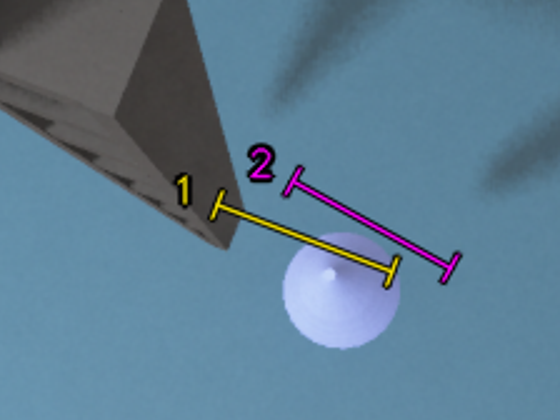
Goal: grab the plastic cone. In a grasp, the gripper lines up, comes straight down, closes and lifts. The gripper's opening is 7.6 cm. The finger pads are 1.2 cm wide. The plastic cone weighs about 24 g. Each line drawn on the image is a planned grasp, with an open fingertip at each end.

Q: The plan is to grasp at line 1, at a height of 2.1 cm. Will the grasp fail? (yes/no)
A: yes
